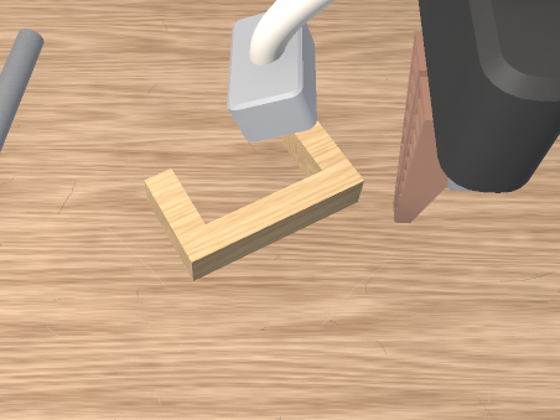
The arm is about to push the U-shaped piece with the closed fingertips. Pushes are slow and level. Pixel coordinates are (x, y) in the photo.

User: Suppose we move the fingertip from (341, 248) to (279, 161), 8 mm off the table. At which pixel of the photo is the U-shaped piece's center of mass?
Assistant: (260, 201)

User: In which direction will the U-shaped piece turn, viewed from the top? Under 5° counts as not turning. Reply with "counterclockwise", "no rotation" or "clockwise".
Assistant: counterclockwise
